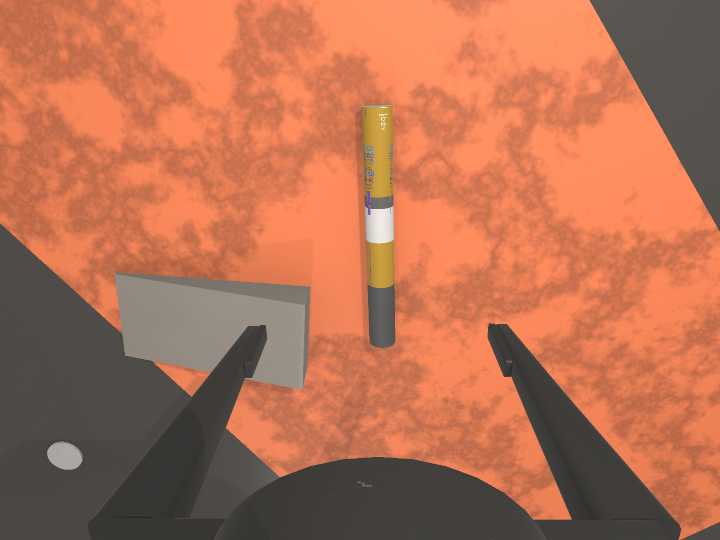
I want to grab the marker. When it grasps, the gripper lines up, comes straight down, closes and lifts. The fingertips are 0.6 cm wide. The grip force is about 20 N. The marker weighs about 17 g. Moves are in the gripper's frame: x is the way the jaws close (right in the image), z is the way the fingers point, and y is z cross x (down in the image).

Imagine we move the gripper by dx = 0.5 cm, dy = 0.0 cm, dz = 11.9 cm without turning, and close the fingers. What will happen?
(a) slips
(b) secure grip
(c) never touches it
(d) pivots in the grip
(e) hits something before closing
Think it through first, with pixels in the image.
Open fingertips: (317, 227) and (452, 225)
Their height above the table: 0.7 cm
Way in: clear.
The fingers overlap it by 0.9 cm from their tips.
Width at the pads: 1.5 cm
Once gripped, the pads press on it head-on.
Weight: about 17 g
Center of mass: (379, 235), 0.4 cm horizontally from the middle of where it's gripped
The pads can hold that.
Answer: b
